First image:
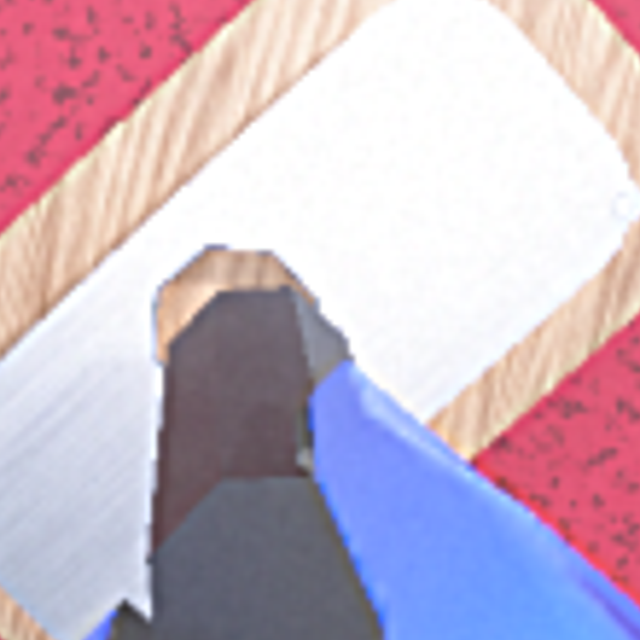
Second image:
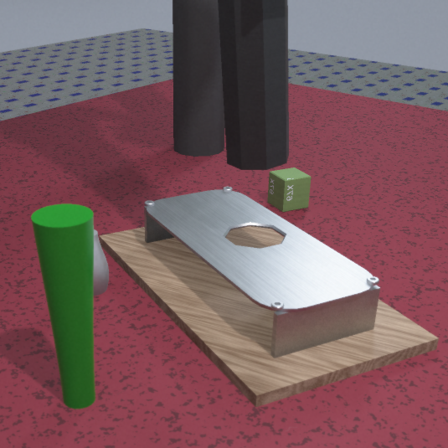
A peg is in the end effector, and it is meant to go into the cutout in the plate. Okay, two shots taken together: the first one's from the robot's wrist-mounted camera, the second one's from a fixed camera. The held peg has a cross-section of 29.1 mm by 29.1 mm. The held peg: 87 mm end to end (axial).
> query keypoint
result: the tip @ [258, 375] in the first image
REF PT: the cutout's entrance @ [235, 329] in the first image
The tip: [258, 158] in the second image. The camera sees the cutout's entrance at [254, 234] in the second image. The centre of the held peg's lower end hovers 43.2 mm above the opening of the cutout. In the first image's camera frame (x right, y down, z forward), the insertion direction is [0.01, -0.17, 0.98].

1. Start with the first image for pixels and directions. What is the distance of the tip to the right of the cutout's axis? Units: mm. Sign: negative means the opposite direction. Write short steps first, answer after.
Tip at [258, 375], cutout at [235, 329]
Gap along the axis ≈ 43.2 mm
Pushed straight in, it lands at [265, 326]
Its miss has a component of 30.6 px to the right
Scale that way ≈ 5.28 px/mm
Offset = 30.6 / 5.28 = 5.8 mm
=> +5.8

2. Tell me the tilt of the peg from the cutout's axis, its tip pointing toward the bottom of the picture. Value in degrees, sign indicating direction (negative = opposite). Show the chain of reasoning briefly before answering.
Tip at [258, 375]
50 mm back along its center line: [271, 484]
If it were straight, that would be at [247, 457]
The difference has a component of 26.8 px toward the bottom of the picture
At about 7.35 px/mm, that's 26.8 / 7.35 = 3.6 mm
Its back end leans asin(3.6 / 50) = 4° that way, so its tip points toward the top of the picture
=> -4

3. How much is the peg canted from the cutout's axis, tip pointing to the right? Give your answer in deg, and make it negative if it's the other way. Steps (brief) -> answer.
Tip at [258, 375]
50 mm back along its center line: [271, 484]
If it were straight, that would be at [247, 457]
The difference has a component of 23.7 px to the right
At about 7.65 px/mm, that's 23.7 / 7.65 = 3.1 mm
Its back end leans asin(3.1 / 50) = 4° that way, so its tip points to the left
=> -4
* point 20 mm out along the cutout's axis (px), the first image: [230, 350]
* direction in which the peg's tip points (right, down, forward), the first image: [-0.05, -0.24, 0.97]
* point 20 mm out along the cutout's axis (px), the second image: [256, 199]
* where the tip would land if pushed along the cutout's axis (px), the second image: [253, 239]
